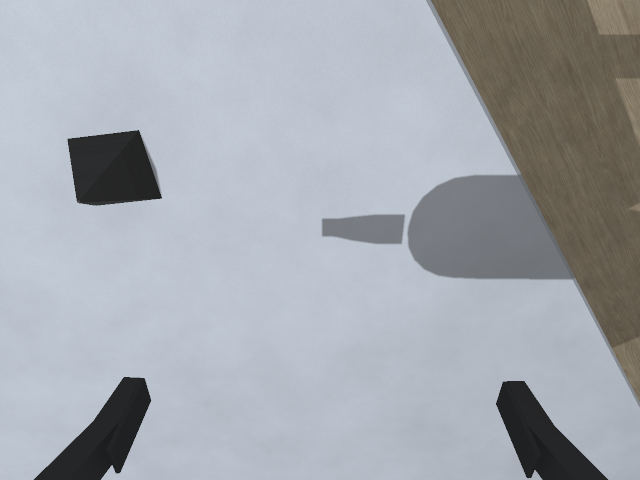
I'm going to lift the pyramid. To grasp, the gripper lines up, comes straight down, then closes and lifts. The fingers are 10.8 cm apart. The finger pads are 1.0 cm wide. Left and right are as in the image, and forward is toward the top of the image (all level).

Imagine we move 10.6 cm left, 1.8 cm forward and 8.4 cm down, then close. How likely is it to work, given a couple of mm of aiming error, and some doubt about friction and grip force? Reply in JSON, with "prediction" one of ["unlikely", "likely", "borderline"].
{"prediction": "unlikely"}

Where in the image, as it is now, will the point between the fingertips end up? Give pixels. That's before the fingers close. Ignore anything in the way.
(94, 213)

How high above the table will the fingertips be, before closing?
2.3 cm

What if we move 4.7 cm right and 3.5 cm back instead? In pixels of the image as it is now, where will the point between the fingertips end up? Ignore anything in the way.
(458, 460)
